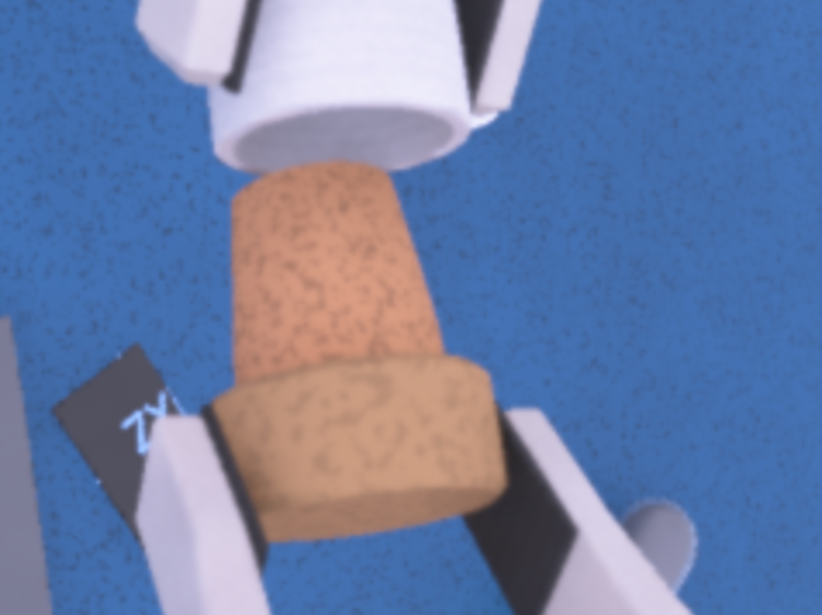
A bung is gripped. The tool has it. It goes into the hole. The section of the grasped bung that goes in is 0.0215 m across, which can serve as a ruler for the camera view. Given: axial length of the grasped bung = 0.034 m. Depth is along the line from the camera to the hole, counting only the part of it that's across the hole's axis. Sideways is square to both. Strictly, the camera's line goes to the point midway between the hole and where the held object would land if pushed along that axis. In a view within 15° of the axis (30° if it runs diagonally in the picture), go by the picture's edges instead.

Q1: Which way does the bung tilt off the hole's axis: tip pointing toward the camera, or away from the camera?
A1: away
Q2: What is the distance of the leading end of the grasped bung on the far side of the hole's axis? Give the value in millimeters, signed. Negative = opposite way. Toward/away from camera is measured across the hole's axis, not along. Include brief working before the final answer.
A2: Tip at [311, 195], hole at [343, 143]
Gap along the axis ≈ 2.2 mm
Pushed straight in, it lands at [309, 175]
Its miss has a component of 29.0 px away from the camera
Scale that way ≈ 2.76 px/mm
Offset = 29.0 / 2.76 = 10.5 mm
Answer: 10.5
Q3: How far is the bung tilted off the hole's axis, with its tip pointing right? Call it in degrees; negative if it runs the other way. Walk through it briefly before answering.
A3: Tip at [311, 195]
30 mm back along its center line: [354, 478]
If it were straight, that would be at [332, 484]
The difference has a component of 23.2 px right
At about 9.78 px/mm, that's 23.2 / 9.78 = 2.4 mm
Its back end leans asin(2.4 / 30) = 5° that way, so its tip points left
Answer: -5
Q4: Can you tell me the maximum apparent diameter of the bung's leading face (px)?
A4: 162 px
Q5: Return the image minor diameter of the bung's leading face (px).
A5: 60 px
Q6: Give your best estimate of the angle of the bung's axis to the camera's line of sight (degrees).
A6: 69°
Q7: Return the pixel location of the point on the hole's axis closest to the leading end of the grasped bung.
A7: [346, 164]
